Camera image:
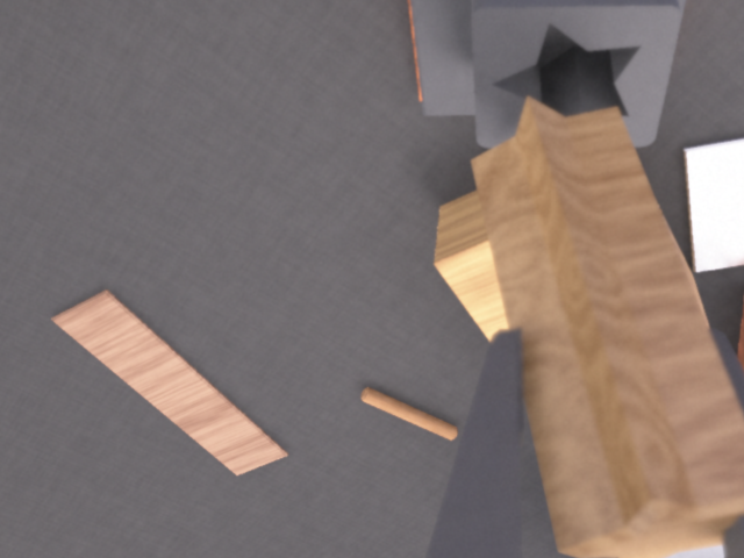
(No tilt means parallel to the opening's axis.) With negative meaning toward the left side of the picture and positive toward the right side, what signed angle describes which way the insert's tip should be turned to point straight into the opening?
+10.3°
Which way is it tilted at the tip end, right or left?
left
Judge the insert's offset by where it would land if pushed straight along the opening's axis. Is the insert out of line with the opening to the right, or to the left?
left
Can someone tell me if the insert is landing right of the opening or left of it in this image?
It's landing left of it.
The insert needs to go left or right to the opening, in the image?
Right
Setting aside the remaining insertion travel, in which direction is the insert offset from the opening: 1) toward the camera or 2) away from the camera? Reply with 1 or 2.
2
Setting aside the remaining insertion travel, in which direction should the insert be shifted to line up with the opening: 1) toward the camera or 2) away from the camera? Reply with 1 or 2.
1
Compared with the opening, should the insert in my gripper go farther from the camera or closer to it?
It should go closer to the camera.
